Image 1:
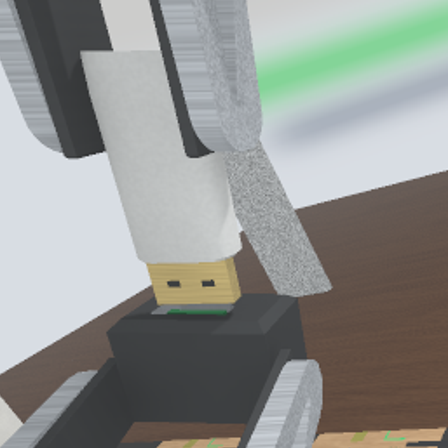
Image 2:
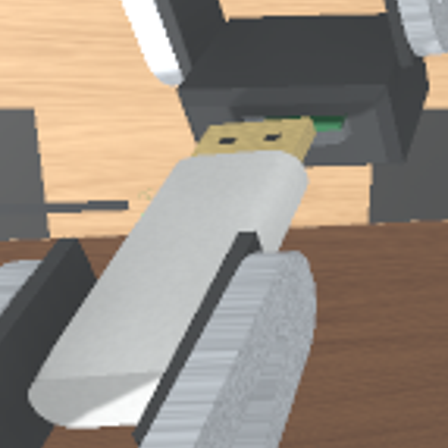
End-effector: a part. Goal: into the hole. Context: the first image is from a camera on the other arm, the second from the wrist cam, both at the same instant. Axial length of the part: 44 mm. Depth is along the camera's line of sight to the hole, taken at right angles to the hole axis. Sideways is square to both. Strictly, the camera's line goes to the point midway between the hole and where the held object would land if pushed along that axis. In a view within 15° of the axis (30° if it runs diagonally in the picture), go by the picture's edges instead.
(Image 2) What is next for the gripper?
Twist the part 3° clockwise, as seen from its tail end. Move the part 3.8 mm right. Then guide it straight in.
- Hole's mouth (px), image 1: (195, 307)
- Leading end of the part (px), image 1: (202, 299)
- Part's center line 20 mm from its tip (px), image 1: (177, 196)
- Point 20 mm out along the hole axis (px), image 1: (172, 208)
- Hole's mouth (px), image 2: (299, 131)
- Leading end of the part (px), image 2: (266, 133)
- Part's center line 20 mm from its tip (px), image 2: (209, 233)
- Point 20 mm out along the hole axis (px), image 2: (249, 229)
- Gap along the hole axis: 3.0 mm
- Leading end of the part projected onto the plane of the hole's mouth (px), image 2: (273, 120)
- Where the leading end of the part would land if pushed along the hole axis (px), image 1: (206, 312)
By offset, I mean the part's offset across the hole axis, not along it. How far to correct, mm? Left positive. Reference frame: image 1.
1.5 mm
